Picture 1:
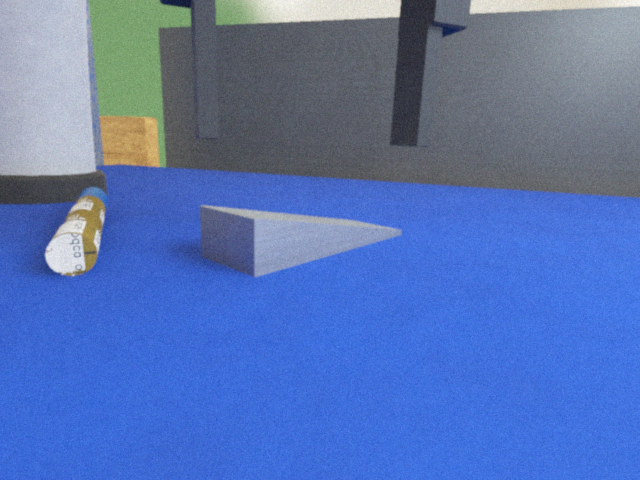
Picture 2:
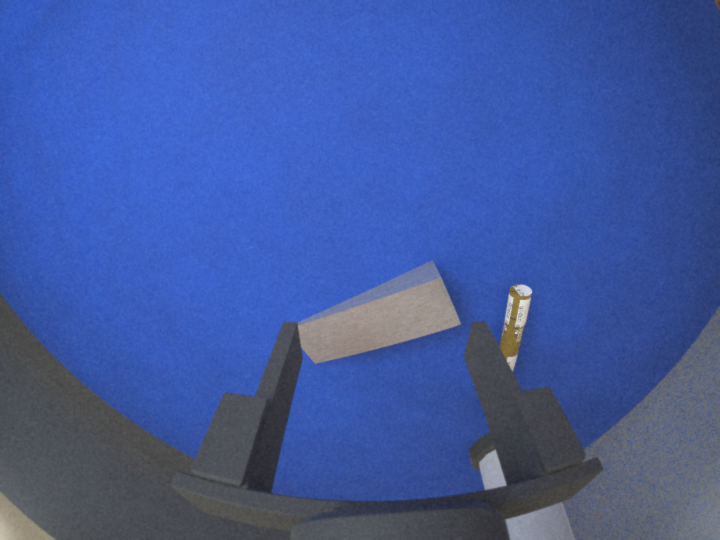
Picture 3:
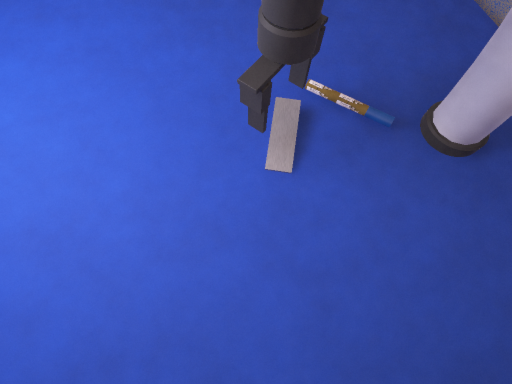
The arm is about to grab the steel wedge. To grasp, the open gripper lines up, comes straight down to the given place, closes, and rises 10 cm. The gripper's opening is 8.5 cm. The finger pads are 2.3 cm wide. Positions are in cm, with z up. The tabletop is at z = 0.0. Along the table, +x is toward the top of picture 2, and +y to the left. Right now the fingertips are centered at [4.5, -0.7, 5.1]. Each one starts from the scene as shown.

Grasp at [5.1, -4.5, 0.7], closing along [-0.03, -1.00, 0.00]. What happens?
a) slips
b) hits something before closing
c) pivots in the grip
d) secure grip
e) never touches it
b

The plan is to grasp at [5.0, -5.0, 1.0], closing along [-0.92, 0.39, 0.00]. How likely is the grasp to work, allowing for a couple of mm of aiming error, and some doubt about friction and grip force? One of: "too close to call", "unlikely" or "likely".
unlikely

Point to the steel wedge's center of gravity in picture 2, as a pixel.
[387, 315]

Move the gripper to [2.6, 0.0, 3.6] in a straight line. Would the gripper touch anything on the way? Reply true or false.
false

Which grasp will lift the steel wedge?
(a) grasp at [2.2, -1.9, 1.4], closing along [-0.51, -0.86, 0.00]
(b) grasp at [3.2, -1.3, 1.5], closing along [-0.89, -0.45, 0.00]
(b)

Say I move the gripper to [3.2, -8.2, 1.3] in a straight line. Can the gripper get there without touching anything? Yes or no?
No

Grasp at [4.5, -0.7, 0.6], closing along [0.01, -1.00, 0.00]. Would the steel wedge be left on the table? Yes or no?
Yes

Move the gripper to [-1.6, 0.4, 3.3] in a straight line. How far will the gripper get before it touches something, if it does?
All the way

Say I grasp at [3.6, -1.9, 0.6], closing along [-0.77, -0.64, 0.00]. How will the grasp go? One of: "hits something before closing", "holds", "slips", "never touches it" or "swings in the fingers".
holds

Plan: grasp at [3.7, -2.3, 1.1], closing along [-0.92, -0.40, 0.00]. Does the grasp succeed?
Yes.

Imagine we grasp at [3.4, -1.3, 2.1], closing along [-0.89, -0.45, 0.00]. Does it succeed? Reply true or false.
false

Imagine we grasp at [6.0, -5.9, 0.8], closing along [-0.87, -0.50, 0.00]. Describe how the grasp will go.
The fingers miss it, and close on air.

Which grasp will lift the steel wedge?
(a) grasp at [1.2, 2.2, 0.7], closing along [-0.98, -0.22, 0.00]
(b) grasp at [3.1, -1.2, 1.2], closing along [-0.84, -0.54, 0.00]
(b)
